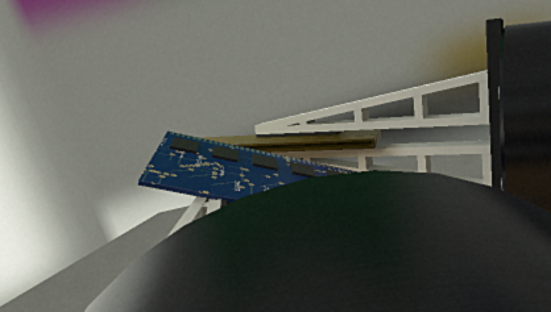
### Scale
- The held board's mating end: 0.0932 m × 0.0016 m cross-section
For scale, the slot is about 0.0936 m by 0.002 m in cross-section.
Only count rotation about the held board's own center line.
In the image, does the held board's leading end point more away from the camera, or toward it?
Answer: Away
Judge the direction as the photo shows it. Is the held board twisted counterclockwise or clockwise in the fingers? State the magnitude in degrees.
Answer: 14° clockwise
